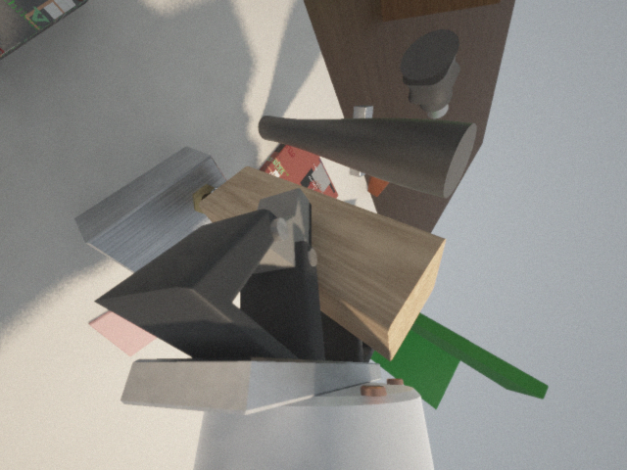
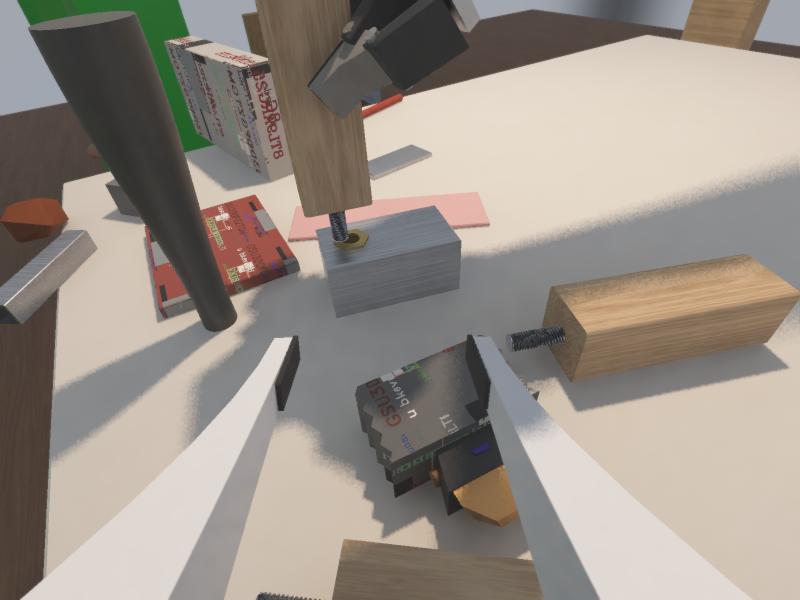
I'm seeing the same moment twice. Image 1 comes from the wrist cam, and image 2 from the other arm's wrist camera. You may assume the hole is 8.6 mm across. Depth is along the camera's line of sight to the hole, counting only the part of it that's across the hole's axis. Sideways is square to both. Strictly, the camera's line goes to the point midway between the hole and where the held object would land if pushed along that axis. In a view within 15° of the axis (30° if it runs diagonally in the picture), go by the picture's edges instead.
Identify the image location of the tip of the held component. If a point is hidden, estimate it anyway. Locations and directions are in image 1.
[217, 194]
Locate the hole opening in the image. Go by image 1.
[209, 200]
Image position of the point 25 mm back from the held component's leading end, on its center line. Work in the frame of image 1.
[242, 208]
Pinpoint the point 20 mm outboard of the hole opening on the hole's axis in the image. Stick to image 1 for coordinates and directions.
[228, 212]
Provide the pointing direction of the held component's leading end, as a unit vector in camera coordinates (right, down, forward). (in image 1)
[-0.73, -0.37, 0.57]
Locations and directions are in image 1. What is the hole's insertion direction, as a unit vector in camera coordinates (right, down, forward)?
[-0.73, -0.37, 0.57]
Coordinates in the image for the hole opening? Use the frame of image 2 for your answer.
[351, 238]
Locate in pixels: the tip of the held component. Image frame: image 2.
[340, 238]
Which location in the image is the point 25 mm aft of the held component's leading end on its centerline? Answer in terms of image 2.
[332, 191]
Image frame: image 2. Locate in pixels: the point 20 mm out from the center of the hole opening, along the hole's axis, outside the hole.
[345, 202]
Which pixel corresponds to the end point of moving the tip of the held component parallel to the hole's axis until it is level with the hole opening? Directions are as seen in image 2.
[341, 241]
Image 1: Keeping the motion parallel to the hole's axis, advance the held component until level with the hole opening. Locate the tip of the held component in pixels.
[215, 193]
